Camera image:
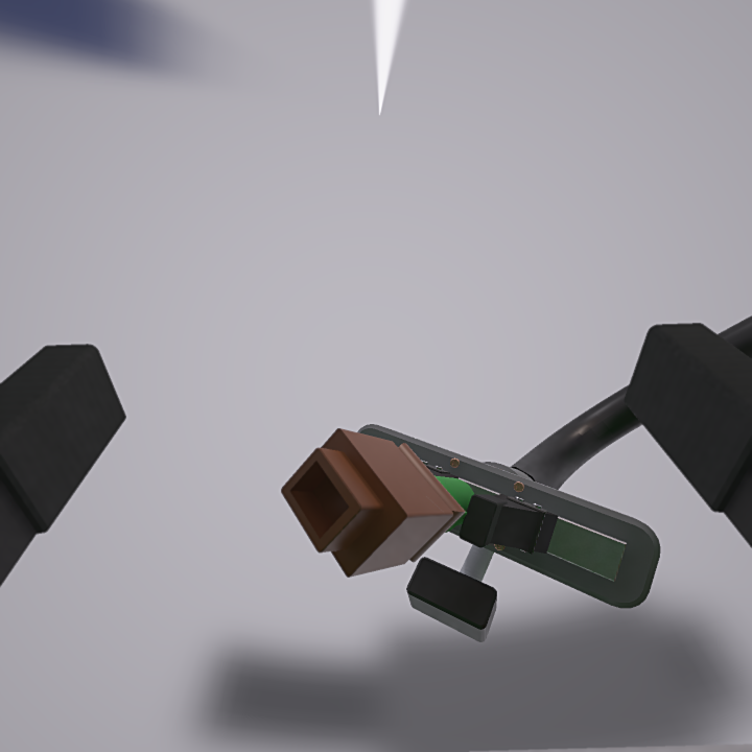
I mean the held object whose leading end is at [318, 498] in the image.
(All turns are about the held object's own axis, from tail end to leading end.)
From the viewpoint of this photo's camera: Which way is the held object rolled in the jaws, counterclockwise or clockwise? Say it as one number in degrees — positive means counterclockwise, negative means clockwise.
-26
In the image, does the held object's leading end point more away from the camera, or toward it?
Toward
